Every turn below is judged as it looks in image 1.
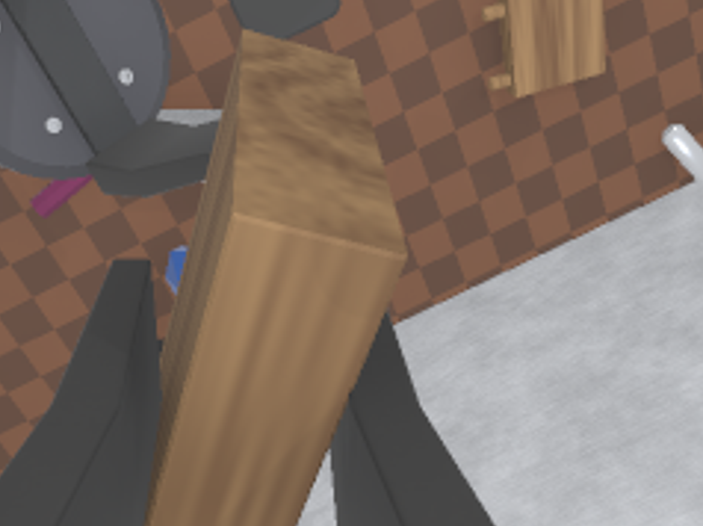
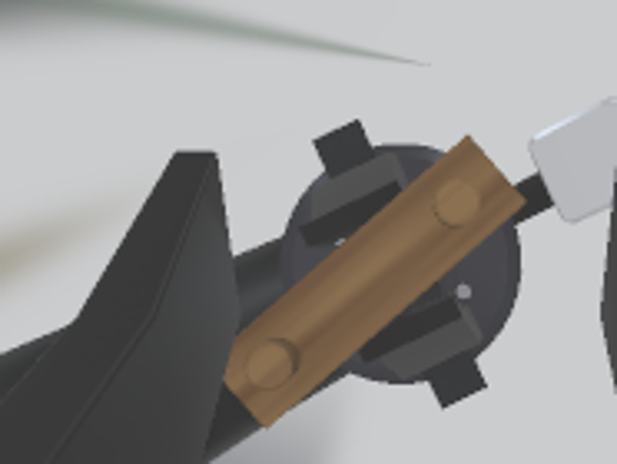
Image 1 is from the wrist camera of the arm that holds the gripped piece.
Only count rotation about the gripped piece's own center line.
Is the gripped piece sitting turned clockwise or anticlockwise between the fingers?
clockwise
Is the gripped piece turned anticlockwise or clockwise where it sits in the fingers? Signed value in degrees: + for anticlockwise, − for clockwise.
-15
